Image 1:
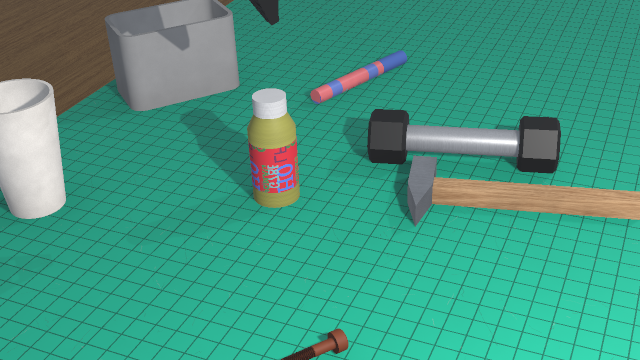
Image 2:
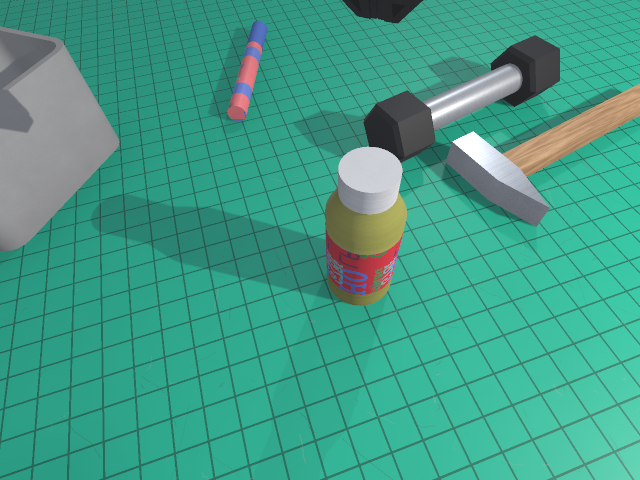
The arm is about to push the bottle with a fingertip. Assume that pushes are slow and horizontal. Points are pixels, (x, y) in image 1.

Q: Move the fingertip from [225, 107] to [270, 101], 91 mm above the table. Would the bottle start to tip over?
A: Yes.
